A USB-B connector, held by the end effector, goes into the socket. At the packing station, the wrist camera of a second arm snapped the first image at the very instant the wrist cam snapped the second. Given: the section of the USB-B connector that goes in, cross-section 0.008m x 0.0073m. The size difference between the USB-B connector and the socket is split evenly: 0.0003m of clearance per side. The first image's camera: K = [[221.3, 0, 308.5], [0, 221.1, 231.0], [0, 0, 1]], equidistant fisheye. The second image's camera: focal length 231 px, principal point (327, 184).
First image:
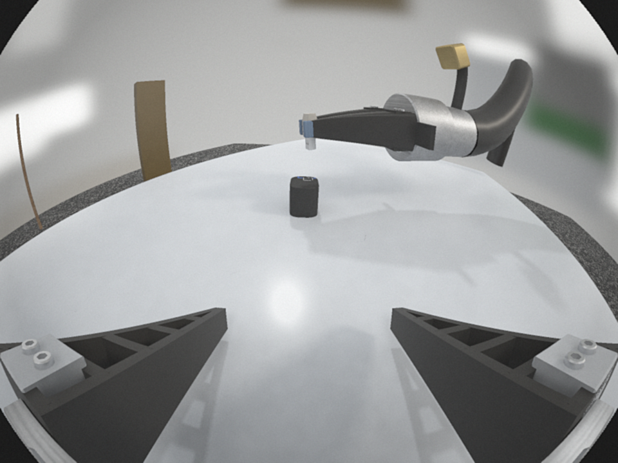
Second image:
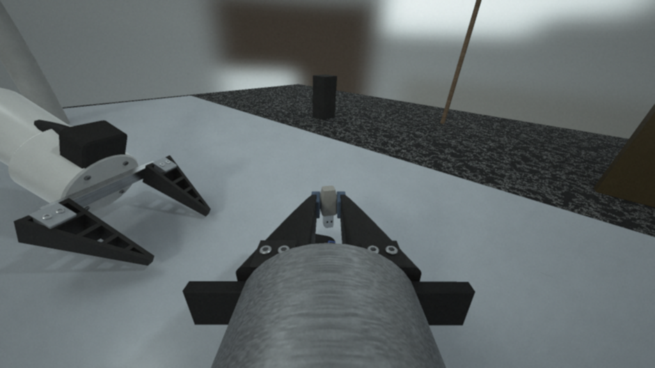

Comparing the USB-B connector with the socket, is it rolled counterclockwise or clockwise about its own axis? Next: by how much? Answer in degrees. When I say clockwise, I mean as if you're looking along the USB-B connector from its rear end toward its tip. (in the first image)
Counterclockwise, 23°
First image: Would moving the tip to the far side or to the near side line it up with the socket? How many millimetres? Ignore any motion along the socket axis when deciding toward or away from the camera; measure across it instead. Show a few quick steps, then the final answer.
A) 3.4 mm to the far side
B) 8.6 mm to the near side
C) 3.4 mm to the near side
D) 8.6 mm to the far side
The first image: tip at (311, 149), socket at (308, 178)
The second image: tip at (328, 225), socket at (323, 247)
Let g be the gap along the axis, d the offset away from the first image's camera, and s the offset to the right in the first image
s ≈ 1.7 mm
In the first image it looks 27.5 mm out along the axis: 0.96 g + 0.27 d = 27.5
In the second image it looks 3.0 mm across the axis (right is positive): 0.98 d - 0.21 s = 3.0
Solving: g = 27.7 mm, d = 3.4 mm
So: C
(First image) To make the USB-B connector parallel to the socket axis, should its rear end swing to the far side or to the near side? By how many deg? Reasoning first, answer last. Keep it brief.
If it were straight, the USB-B connector would be seen about 82° from end-on
It's seen about 78° from end-on
Its rear end leans 82 - 78 = 4° to the near side, so its tip points to the far side
So: Far side, 4°
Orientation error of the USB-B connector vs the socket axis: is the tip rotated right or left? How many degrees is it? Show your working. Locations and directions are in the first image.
Tip at (311, 149)
30 mm back along its center line: (309, 116)
If it were straight, that would be at (312, 116)
The difference has a component of 2.9 px left
At about 1.15 px/mm, that's 2.9 / 1.15 = 2.5 mm
Its rear end leans asin(2.5 / 30) = 5° that way, so its tip points right
So: Right, 5°
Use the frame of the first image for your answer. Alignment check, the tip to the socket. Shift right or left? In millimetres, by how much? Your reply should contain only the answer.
Left, 1.7 mm
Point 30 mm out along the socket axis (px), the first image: (309, 147)
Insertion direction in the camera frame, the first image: [-0.04, 0.87, 0.49]
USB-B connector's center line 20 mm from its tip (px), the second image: (328, 203)
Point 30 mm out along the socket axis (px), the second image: (324, 220)
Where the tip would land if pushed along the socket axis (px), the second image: (326, 250)
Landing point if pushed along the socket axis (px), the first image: (309, 178)
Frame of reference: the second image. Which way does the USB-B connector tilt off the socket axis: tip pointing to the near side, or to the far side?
Near side
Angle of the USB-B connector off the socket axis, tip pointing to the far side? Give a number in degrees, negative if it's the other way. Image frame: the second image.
-5
